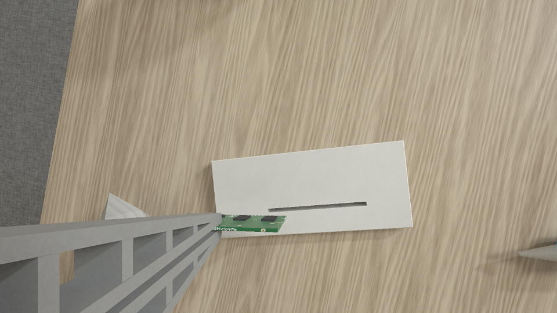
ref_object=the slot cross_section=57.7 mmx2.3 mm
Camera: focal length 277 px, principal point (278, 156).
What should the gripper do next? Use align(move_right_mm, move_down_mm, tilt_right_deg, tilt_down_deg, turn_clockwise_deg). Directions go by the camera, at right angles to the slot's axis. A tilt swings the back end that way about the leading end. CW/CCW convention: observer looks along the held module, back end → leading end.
align(44.3, -4.0, -4, 5, -6)
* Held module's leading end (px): (236, 215)
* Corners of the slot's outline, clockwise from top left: (267, 208), (366, 201), (366, 205), (268, 212)
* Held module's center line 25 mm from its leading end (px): (222, 222)
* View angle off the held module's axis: 16°
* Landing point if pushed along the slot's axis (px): (243, 211)
